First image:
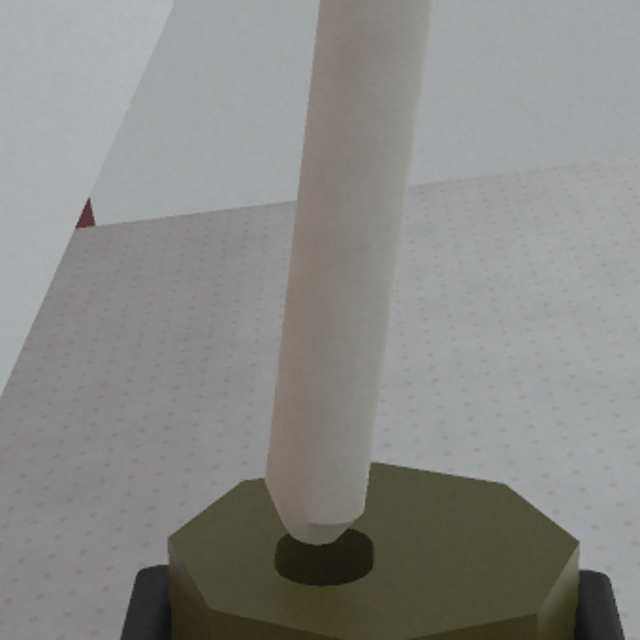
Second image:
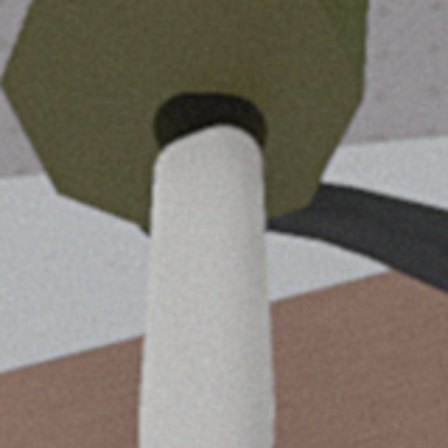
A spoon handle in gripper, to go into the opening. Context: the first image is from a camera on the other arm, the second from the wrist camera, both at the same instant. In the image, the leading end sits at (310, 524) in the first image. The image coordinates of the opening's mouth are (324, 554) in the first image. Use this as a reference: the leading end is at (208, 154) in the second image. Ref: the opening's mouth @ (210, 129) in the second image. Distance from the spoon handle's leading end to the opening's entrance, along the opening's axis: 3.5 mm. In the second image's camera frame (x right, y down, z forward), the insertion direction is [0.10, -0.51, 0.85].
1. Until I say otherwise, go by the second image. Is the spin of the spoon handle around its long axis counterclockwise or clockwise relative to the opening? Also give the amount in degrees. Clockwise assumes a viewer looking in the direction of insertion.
counterclockwise, 23°

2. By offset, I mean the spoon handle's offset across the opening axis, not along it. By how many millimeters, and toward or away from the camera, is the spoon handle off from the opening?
2 mm away from the camera.

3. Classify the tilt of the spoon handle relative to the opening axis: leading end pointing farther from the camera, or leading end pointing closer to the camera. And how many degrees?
farther, 7°

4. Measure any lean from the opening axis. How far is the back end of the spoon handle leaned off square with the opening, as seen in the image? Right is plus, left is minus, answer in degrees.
4°

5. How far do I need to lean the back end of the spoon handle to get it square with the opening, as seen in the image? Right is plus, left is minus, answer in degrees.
-4°
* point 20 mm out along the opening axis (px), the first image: (324, 380)
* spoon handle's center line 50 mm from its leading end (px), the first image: (366, 81)
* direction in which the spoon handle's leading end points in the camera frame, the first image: [-0.12, 0.96, 0.26]
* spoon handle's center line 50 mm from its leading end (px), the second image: (207, 357)
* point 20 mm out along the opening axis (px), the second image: (194, 215)
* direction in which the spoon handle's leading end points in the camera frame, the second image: [0.01, -0.41, 0.91]
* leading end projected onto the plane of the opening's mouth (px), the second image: (210, 140)
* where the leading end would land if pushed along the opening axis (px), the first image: (310, 554)
